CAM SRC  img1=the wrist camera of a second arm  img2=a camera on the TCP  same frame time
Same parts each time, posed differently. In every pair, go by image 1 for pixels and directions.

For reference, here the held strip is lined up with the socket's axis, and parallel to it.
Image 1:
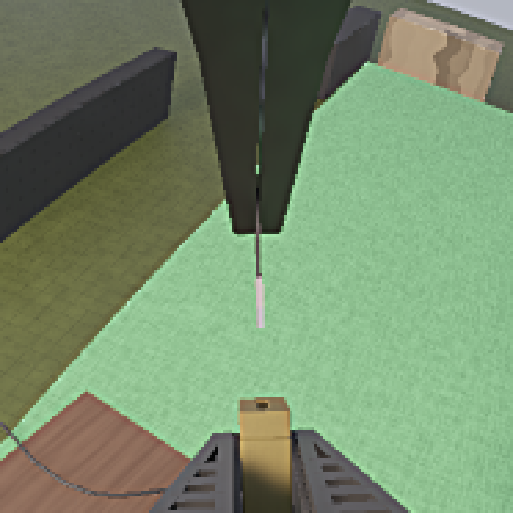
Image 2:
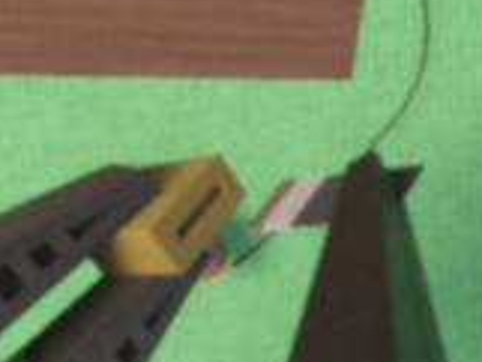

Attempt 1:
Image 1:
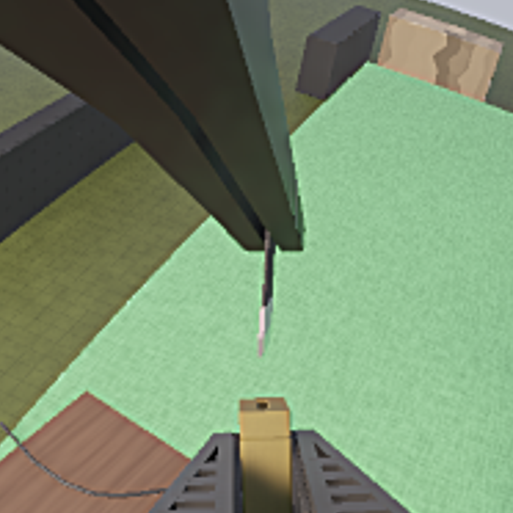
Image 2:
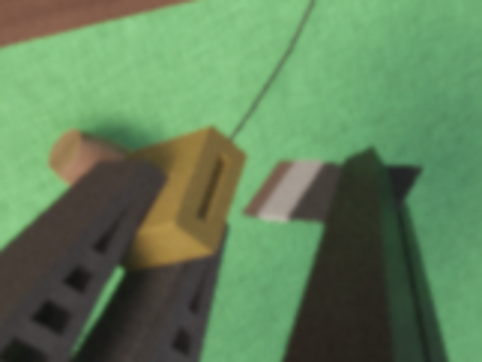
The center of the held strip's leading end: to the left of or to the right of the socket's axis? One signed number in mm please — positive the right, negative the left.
0.6
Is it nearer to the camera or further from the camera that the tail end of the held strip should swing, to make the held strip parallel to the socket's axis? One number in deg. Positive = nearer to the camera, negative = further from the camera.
-13
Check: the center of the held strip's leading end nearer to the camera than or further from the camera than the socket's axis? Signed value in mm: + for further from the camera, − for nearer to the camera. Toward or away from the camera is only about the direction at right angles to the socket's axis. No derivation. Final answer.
-2.4
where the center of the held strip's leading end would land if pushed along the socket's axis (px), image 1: (265, 405)
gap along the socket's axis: 11.8 mm

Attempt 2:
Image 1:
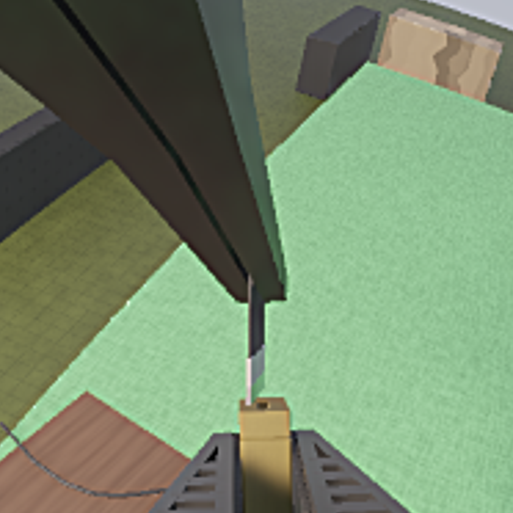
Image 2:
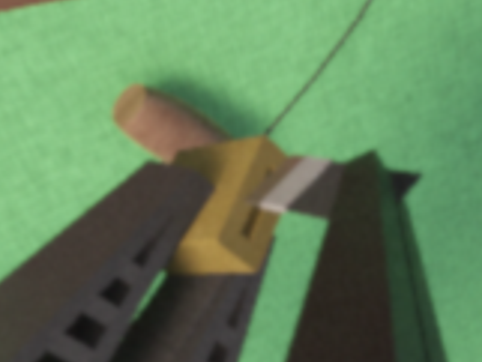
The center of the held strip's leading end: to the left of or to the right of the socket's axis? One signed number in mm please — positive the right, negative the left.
-1.4
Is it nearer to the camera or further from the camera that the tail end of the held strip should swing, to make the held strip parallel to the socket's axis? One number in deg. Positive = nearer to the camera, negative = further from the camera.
-12
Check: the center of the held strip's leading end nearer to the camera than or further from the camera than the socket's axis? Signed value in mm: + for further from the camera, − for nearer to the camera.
3.7
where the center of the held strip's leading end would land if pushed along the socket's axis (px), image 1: (255, 401)
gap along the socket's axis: 1.4 mm

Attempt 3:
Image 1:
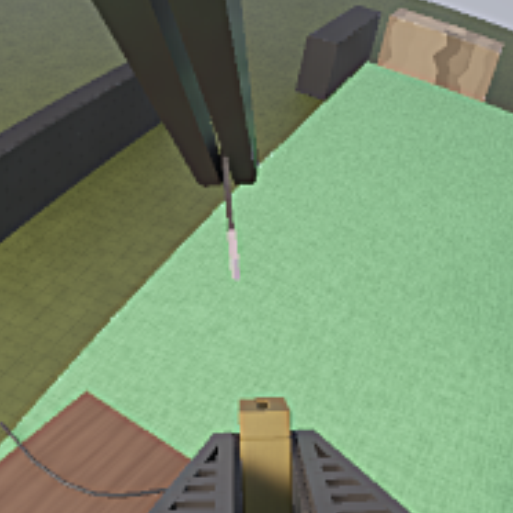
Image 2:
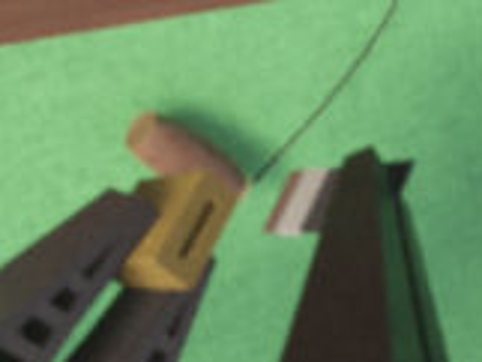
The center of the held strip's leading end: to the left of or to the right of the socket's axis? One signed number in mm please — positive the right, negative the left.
-4.8
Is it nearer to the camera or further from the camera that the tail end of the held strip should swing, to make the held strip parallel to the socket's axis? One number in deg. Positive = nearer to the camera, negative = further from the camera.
-5
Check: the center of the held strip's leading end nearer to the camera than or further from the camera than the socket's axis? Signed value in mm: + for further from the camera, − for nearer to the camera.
0.8
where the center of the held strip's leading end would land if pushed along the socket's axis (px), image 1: (240, 404)
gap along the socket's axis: 26.5 mm

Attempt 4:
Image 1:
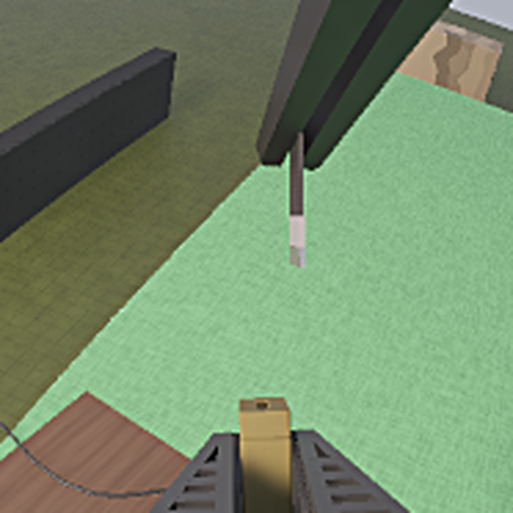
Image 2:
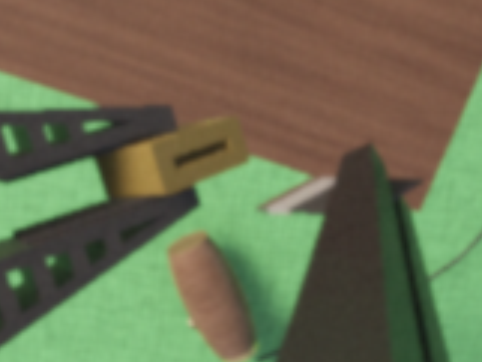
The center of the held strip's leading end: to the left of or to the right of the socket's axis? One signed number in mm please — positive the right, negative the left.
7.9
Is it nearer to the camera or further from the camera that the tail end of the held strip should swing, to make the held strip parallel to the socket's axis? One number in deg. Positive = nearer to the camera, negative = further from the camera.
-7
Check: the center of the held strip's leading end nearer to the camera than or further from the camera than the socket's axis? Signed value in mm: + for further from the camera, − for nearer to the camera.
-5.2
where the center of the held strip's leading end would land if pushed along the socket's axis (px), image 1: (300, 406)
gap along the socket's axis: 28.5 mm
